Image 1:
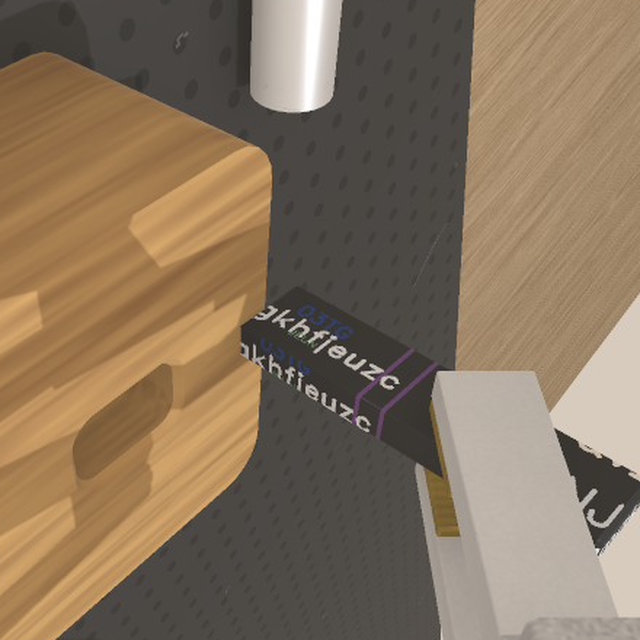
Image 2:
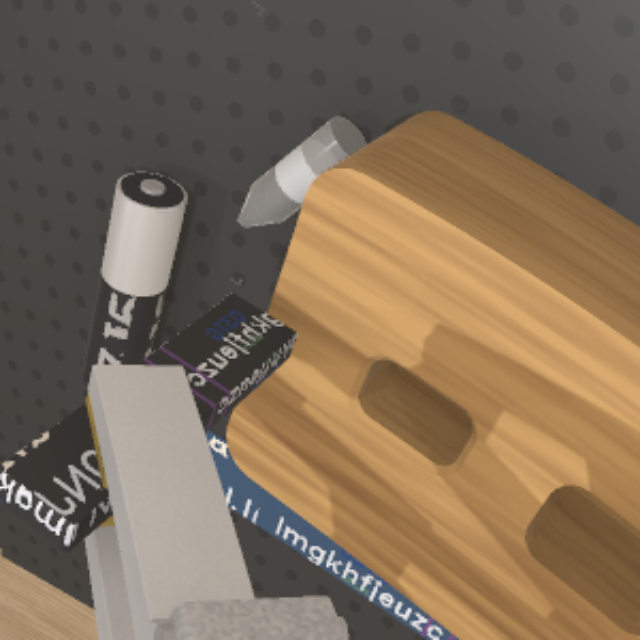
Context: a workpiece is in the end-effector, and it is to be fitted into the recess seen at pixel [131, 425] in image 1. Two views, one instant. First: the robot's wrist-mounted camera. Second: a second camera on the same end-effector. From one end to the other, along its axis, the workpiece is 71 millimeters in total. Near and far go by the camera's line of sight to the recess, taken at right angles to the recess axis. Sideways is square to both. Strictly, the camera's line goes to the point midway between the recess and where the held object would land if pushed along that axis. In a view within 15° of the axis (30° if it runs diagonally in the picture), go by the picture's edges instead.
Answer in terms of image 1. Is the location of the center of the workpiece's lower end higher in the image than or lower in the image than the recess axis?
higher
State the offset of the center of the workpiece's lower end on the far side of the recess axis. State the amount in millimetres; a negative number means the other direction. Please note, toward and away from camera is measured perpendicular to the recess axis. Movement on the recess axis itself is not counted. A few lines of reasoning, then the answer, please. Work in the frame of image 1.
Image 1: tip at [266, 317], recess at [131, 425]
Image 2: tip at [262, 323], recess at [411, 416]
Let g be the gap along the axis, d the offset away from image 1's camera, and s the offset downward in image 1
s ≈ -28.3 mm
In image 1 it looks 9.5 mm out along the axis: 0.86 g + 0.51 d + 0.05 s = 9.5
In image 2 it looks 6.5 mm out along the axis: 0.61 g - 0.51 d - 0.6 s = 6.5
Solving: g = 0.3 mm, d = 20.9 mm
So: 20.9
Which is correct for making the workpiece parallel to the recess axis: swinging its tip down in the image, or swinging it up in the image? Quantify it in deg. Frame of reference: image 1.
down, 1 degree
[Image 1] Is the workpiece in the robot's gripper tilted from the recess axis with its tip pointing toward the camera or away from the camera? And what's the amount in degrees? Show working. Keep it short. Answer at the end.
Tip at [266, 317]
50 mm back along its center line: [502, 455]
If it were straight, that would be at [506, 451]
The difference has a component of 1.1 px toward the camera
At about 1.38 px/mm, that's 1.1 / 1.38 = 0.8 mm
Its tail end leans asin(0.8 / 50) = 1° that way, so its tip points away from the camera
So: away, 1 degree
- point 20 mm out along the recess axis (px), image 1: [222, 486]
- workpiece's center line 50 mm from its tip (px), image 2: [111, 446]
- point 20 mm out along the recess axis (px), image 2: [365, 468]
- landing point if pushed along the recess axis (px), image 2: [263, 323]
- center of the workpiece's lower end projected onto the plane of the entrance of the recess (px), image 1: [264, 316]
